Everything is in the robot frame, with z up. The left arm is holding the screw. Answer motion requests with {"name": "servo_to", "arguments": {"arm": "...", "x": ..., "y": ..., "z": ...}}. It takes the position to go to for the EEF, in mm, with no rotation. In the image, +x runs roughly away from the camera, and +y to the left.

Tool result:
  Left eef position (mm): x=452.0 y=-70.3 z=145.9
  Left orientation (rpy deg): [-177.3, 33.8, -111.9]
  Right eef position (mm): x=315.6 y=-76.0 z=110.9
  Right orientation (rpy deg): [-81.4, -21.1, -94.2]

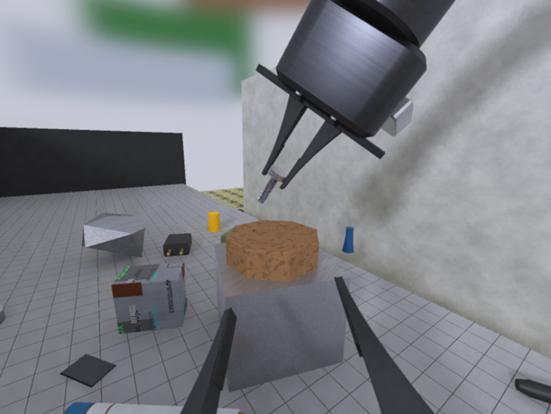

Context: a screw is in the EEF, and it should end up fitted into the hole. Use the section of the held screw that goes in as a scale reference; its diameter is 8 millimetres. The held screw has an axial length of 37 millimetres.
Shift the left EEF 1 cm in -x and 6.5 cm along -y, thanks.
{"name": "servo_to", "arguments": {"arm": "left", "x": 442.0, "y": -135.3, "z": 145.9}}
